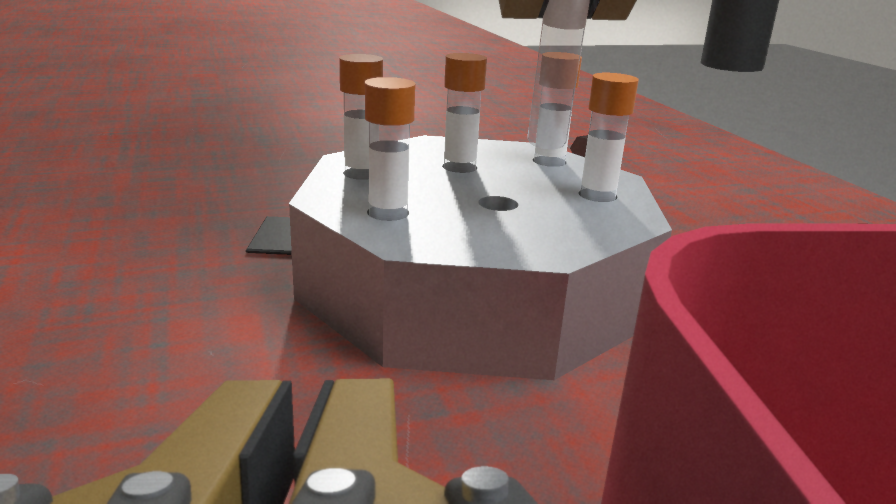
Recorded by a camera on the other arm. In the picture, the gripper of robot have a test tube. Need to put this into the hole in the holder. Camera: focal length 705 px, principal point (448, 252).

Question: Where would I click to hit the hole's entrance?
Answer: (498, 203)
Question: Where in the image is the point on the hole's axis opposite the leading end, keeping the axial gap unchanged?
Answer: (504, 134)
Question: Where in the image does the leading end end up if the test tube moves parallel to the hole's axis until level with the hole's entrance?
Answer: (538, 212)
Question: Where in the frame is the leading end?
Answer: (546, 142)
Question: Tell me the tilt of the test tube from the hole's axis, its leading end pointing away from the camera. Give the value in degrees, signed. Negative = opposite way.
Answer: +5
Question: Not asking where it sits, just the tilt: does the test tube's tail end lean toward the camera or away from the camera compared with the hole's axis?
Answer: Toward
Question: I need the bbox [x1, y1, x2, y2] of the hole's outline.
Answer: [478, 196, 518, 210]
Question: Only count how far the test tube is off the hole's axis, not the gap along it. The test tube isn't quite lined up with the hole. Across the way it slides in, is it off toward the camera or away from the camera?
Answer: toward
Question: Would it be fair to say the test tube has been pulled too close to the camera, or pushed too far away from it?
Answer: pulled
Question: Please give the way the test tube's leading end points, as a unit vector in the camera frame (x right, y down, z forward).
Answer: [-0.07, 0.86, 0.51]
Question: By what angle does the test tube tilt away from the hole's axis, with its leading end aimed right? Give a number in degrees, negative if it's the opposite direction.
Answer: -2
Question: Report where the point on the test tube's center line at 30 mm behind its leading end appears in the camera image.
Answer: (563, 27)
